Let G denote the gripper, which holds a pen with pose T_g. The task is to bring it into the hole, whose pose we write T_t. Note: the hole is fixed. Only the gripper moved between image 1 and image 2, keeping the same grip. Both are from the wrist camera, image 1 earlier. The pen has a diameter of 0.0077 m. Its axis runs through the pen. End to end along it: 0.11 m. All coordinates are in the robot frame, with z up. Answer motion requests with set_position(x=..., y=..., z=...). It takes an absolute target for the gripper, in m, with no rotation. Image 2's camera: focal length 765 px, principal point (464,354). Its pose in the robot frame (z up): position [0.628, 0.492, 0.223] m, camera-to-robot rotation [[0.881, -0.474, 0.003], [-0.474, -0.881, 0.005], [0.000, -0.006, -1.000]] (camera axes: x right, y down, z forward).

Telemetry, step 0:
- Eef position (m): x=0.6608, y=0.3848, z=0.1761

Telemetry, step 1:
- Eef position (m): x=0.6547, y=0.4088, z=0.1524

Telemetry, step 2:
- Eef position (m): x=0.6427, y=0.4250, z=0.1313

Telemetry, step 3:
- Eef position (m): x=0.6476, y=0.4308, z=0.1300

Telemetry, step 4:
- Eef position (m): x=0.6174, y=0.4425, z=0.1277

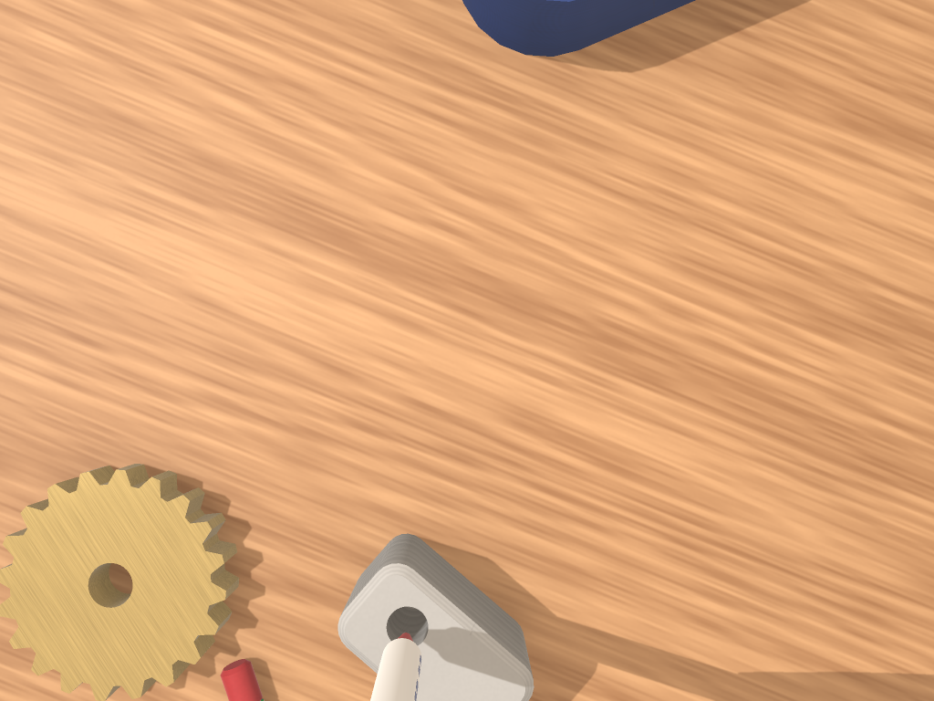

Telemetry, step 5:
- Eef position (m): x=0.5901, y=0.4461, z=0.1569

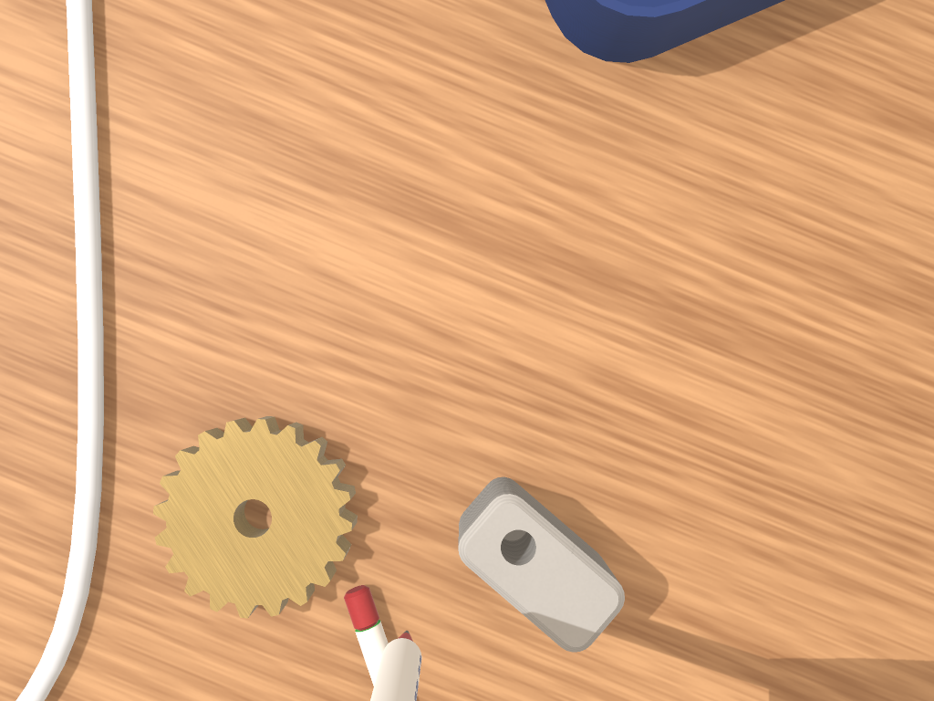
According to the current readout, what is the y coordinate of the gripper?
0.4461

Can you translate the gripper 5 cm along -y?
set_position(x=0.5901, y=0.3961, z=0.1569)

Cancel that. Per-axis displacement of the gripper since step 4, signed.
x=-0.0273, y=0.0036, z=0.0292
